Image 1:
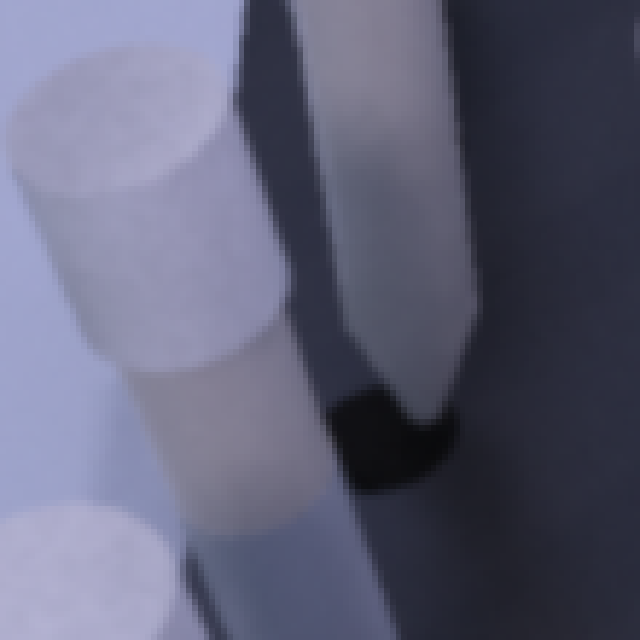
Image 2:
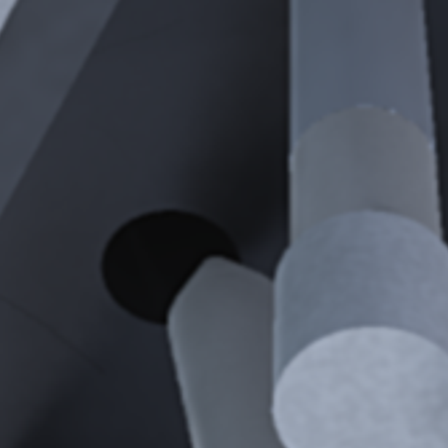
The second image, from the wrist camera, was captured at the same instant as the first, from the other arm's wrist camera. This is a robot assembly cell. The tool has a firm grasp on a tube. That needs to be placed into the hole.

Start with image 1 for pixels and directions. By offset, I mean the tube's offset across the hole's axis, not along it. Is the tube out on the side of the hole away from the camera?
Yes
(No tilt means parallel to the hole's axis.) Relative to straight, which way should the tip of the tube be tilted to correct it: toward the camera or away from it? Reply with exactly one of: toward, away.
away
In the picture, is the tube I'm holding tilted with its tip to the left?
Yes
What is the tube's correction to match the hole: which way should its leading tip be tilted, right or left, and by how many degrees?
Right, 7 degrees
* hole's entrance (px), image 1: (383, 437)
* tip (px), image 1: (425, 411)
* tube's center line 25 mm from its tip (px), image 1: (382, 106)
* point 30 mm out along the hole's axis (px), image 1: (281, 112)
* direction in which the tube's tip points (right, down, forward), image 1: [0.07, 0.72, 0.69]
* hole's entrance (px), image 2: (171, 268)
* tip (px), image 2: (215, 270)
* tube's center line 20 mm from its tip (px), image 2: (249, 397)
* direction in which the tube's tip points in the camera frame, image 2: [-0.15, -0.37, 0.92]
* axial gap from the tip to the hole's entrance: 0.000 m
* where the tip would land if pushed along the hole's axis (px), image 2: (215, 267)
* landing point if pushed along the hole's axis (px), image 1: (426, 415)
